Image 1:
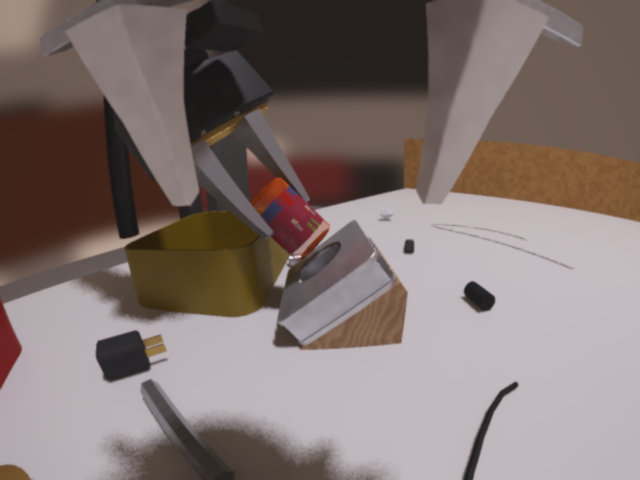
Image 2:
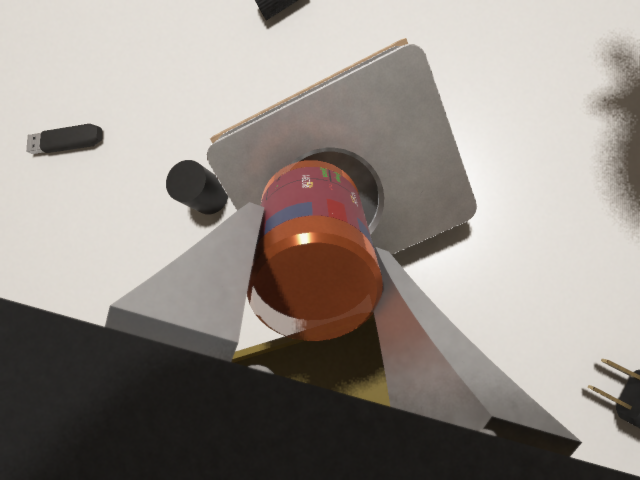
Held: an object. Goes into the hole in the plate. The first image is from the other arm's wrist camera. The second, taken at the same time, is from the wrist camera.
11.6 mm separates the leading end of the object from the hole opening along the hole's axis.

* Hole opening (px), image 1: [317, 261]
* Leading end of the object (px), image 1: [314, 243]
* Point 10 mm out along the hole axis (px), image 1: [309, 252]
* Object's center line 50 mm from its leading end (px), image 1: [269, 202]
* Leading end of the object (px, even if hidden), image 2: [310, 205]
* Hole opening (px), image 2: [329, 203]
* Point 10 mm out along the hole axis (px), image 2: [330, 210]
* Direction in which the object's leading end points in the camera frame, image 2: [-0.04, -0.52, 0.85]
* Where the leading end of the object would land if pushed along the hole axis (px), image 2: [310, 196]
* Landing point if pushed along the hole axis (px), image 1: [323, 254]

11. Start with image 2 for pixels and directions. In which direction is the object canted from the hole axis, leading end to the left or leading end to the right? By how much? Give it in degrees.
Right, 1°

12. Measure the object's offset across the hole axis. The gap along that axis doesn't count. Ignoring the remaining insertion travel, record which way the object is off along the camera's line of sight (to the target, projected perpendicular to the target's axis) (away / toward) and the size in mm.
Toward, 4 mm

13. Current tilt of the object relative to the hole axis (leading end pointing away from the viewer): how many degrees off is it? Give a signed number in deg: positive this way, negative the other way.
-8

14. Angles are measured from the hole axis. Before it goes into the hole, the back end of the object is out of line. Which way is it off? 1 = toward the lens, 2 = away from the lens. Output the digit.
2
